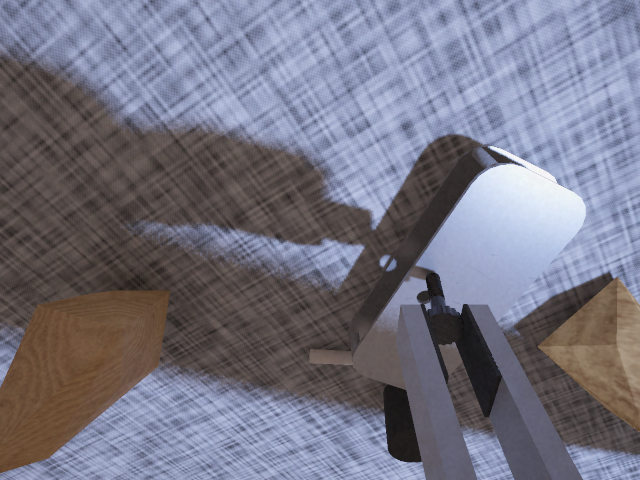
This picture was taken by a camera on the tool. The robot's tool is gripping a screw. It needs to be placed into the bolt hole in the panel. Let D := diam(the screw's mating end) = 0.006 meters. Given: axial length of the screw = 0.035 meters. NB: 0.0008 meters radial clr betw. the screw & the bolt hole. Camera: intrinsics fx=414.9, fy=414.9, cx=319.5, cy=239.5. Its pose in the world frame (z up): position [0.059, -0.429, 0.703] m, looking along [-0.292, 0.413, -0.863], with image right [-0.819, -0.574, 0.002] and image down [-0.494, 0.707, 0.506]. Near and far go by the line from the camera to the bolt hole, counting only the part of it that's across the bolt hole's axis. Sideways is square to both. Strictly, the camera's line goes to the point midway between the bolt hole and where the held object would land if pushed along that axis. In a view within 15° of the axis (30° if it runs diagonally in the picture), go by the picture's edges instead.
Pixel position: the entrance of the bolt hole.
(425, 297)
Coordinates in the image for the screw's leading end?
(432, 278)
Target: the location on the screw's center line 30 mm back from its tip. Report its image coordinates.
(441, 320)
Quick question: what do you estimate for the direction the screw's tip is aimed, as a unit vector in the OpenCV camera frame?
[0.13, -0.44, 0.89]
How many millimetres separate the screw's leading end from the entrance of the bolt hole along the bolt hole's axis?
1 mm
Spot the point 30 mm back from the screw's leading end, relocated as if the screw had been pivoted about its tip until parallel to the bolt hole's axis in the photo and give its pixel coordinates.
(452, 326)
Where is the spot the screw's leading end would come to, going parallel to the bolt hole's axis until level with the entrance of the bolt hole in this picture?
(431, 276)
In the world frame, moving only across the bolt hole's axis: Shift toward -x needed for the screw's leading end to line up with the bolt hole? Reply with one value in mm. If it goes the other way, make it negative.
5
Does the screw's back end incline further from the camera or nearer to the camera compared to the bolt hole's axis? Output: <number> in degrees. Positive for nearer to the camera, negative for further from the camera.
7
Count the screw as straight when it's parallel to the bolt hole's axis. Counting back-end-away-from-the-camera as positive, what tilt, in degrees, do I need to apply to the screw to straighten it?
7 degrees
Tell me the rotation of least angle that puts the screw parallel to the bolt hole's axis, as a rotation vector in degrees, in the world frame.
[1, -9, 0]
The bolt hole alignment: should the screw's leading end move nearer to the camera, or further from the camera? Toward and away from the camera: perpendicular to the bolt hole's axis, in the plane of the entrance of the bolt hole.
Further
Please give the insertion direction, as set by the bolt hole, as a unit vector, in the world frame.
[0.00, 0.00, -1.00]
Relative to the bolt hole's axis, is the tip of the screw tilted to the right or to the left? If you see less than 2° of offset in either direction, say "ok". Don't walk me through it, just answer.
Right
